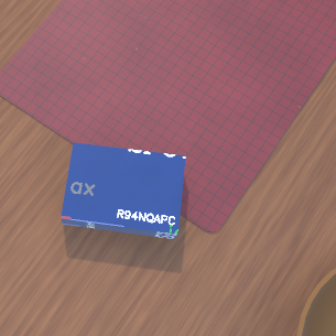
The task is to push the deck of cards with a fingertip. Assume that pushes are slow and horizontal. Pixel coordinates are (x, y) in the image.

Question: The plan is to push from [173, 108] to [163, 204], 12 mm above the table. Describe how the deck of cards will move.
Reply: It slides, and turns clockwise by about 45° (seen from above).
